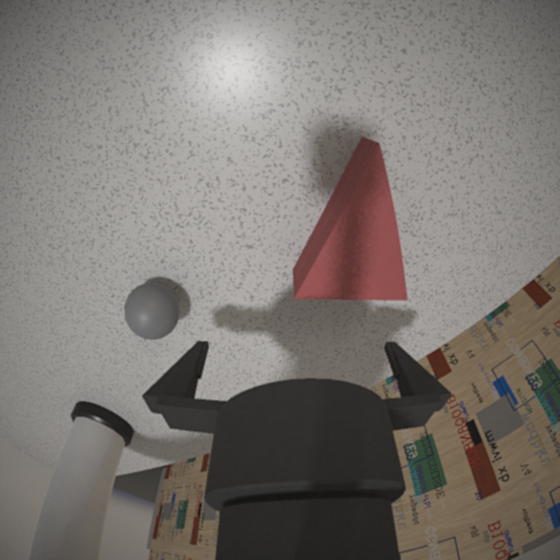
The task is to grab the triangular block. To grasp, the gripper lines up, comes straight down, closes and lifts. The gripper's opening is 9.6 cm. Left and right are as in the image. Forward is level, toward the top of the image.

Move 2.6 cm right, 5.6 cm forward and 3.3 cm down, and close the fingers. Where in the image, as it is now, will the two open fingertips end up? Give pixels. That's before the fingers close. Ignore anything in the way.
(256, 221) and (428, 228)

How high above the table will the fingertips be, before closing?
1.3 cm

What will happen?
It's held firmly, and lifts cleanly.

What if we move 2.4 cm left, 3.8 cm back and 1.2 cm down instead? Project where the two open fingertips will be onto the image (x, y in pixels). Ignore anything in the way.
(186, 368) and (331, 372)

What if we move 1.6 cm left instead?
(181, 342) and (357, 345)

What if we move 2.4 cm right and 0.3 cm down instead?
(252, 341) and (420, 339)

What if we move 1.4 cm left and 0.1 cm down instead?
(185, 340) and (360, 343)
